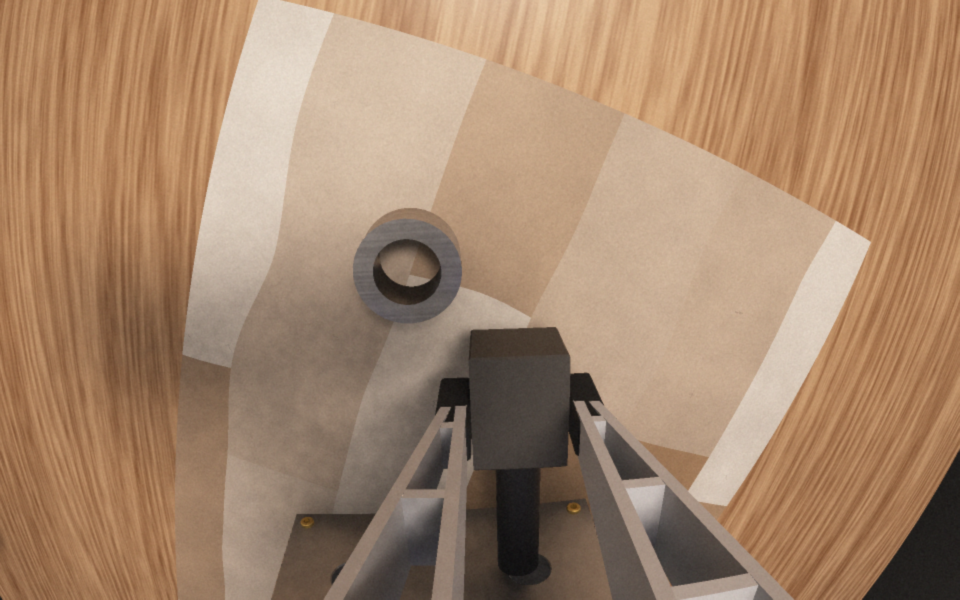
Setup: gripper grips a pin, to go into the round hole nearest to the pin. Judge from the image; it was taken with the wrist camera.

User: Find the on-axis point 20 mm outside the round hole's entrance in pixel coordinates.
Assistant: (529, 523)
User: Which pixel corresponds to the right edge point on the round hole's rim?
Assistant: (550, 568)
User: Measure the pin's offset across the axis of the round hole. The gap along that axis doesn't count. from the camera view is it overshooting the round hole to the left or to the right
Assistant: to the left
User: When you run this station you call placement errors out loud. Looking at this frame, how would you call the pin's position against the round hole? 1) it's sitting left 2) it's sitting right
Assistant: 1
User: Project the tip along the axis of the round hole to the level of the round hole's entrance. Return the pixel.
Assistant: (518, 569)
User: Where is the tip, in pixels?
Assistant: (518, 563)
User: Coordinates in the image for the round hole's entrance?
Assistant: (529, 568)
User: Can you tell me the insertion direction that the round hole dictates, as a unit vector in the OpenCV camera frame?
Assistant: [0.05, 0.94, 0.35]
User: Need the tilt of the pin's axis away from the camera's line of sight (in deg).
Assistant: 48.5°
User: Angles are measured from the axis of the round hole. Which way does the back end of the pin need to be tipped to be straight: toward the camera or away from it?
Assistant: The back end needs to be tipped toward the camera.
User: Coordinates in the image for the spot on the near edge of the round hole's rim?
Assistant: (529, 584)
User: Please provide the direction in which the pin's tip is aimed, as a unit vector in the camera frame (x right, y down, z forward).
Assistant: [0.03, 0.97, 0.23]
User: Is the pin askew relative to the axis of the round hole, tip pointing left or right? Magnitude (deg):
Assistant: left, 0.3°
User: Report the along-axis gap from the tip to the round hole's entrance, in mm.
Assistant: 3.0 mm
